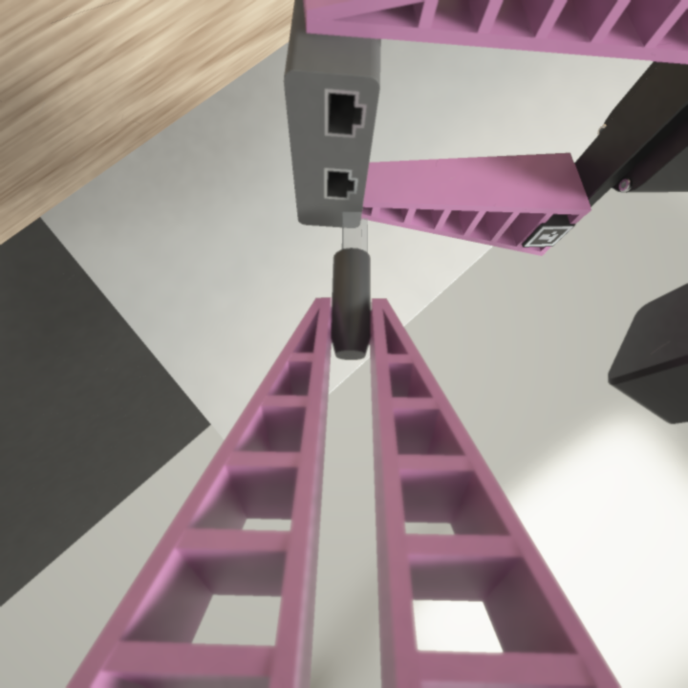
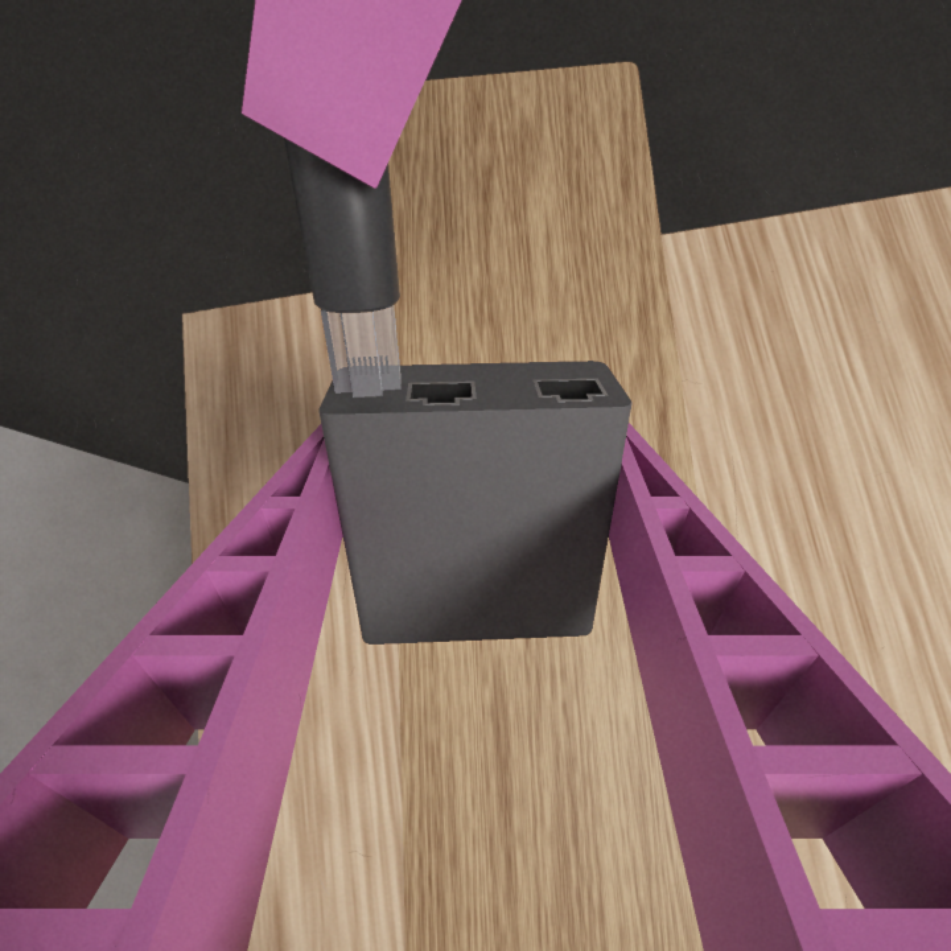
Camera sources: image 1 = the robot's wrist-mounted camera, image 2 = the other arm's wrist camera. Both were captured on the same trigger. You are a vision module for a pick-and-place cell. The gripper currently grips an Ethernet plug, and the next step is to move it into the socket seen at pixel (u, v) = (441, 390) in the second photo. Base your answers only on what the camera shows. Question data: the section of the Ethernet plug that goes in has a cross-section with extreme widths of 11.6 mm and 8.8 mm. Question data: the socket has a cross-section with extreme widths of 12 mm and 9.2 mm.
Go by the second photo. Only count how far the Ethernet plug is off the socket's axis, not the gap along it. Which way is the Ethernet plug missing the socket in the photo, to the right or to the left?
It's missing it to the left.
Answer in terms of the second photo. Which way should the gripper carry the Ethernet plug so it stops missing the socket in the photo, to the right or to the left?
It should carry it to the right.
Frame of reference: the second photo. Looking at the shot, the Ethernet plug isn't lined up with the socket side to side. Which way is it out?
Left
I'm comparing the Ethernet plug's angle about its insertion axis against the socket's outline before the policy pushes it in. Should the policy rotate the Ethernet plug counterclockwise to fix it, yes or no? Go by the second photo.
No.
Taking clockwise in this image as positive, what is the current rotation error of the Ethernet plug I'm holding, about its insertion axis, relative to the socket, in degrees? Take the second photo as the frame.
-5°
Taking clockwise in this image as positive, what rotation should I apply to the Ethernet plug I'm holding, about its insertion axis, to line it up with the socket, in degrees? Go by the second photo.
+5°
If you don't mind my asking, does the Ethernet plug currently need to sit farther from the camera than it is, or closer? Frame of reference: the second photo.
farther
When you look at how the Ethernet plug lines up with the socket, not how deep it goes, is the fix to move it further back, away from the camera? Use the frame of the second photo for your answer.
Yes
